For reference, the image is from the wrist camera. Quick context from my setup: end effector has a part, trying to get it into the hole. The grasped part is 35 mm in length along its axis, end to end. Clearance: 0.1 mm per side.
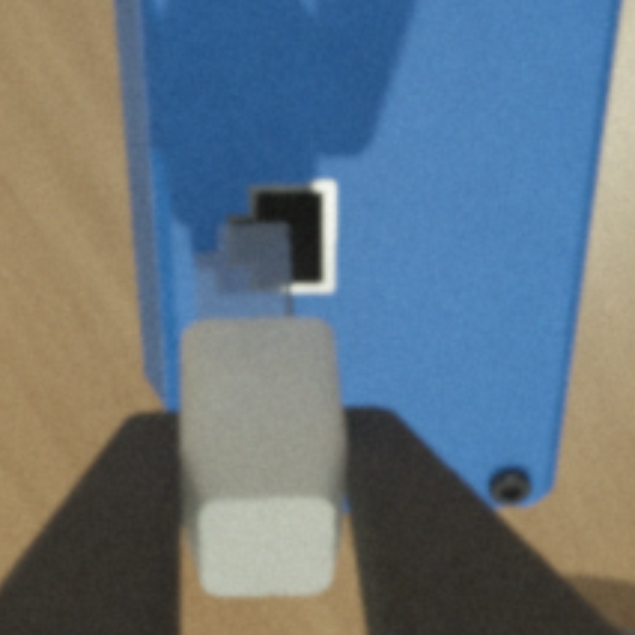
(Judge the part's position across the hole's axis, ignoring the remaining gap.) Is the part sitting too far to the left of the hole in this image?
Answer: Yes

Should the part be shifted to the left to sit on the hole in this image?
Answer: No

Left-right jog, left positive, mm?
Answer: -4.0 mm

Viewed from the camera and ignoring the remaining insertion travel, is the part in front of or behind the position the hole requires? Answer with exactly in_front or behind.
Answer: behind
